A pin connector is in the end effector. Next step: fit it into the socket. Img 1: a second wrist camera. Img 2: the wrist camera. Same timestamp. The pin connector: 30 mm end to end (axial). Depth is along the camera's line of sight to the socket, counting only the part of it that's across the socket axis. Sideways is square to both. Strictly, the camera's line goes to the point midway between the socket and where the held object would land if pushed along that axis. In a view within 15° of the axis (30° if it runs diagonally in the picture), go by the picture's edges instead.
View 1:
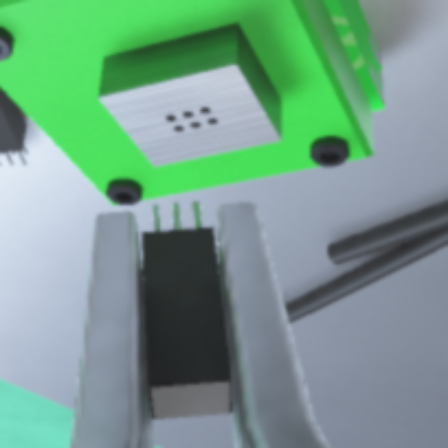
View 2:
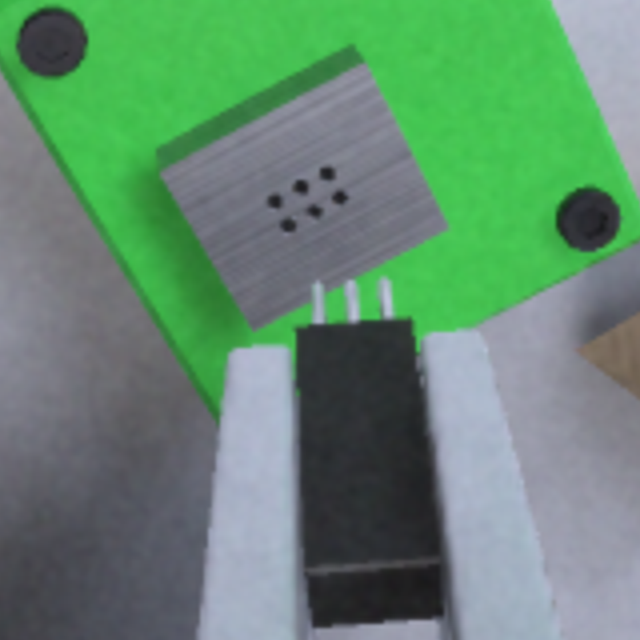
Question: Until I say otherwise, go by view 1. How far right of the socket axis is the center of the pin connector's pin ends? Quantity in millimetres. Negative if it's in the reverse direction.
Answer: -1.2
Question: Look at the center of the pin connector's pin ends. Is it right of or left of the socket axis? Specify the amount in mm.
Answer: 1.2 mm left
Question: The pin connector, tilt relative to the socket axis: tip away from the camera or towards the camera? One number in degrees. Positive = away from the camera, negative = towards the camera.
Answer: 17
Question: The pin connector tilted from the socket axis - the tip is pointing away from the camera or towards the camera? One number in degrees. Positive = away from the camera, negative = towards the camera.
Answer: 17
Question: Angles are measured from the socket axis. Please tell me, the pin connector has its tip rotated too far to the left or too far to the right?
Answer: Too far to the left.
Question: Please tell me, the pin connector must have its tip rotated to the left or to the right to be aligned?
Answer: To the right.
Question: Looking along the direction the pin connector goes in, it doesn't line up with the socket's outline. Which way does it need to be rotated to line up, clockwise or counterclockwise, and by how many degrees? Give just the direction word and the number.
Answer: counterclockwise 21
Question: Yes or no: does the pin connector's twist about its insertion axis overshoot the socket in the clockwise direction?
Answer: Yes
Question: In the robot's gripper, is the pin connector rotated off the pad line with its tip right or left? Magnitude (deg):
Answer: 0 degrees
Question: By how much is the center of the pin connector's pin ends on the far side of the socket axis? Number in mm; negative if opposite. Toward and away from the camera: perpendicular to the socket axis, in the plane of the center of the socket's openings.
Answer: -2.4
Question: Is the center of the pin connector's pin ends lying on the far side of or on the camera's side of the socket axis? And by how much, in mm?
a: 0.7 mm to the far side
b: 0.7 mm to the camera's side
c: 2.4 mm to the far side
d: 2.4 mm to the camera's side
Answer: d
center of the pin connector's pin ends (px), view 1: [176, 213]
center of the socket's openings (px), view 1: [192, 120]
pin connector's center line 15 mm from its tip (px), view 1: [183, 299]
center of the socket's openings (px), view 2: [307, 200]
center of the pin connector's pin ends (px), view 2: [351, 297]
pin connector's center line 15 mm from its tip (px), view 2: [362, 434]
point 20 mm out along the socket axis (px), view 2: [343, 286]
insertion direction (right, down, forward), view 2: [-0.19, -0.46, 0.87]
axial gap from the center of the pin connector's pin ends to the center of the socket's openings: 16.5 mm
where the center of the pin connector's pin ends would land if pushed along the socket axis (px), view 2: [321, 226]
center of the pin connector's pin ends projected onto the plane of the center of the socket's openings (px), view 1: [184, 108]
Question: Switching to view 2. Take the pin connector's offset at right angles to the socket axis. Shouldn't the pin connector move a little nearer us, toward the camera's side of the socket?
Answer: Yes
